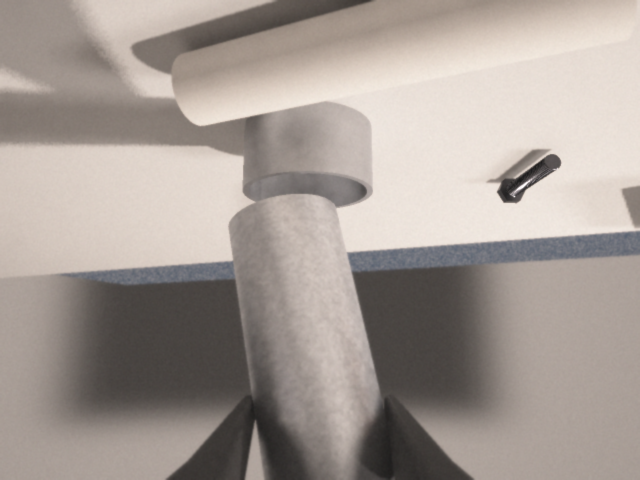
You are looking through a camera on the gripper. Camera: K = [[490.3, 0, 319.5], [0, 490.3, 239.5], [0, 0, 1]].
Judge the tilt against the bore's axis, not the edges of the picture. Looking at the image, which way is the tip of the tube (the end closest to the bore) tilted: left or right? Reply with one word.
left
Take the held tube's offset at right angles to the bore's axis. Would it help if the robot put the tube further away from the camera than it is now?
Yes
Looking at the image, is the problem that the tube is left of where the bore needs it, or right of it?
It's left of it.
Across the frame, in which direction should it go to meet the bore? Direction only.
right
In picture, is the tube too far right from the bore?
No
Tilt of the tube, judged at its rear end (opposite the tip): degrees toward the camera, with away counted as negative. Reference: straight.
11°
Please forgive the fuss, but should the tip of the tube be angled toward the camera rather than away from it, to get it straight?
Yes
